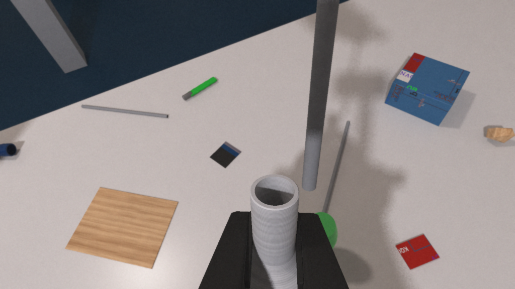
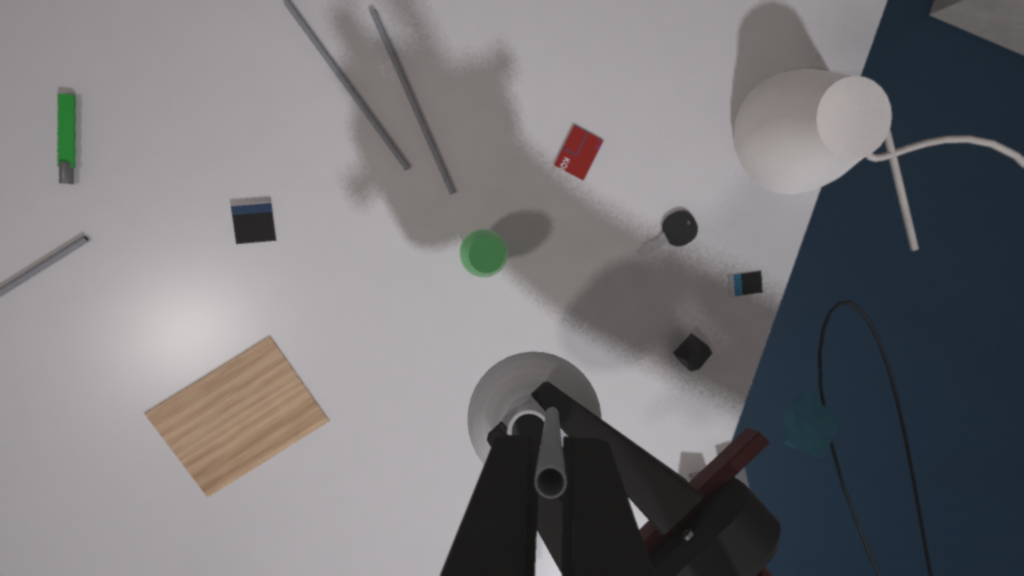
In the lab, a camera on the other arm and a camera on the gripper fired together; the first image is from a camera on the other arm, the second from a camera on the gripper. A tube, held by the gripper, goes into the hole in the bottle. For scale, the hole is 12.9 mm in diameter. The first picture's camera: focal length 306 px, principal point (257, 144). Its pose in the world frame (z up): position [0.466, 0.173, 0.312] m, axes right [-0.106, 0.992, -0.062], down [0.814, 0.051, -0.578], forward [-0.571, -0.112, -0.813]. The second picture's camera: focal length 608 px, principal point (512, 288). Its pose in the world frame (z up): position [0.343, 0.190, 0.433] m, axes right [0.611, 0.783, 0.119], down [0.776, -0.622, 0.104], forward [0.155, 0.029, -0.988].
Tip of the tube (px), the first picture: (308, 186)
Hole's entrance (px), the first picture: (274, 190)
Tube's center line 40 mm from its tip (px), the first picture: (321, 64)
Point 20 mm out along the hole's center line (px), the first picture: (275, 140)
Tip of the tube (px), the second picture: (552, 413)
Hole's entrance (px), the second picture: (529, 431)
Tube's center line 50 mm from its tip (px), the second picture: (551, 427)
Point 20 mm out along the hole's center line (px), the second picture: (526, 438)
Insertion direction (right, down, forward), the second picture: [0.07, 0.13, 0.99]
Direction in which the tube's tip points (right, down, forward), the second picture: [0.07, 0.13, 0.99]
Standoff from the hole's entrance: 2.8 mm
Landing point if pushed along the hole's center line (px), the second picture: (552, 412)
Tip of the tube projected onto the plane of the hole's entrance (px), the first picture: (308, 192)

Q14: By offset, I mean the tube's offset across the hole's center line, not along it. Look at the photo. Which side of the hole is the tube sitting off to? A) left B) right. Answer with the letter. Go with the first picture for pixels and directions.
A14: B

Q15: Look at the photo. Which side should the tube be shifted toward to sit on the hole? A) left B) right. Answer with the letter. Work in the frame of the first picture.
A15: A
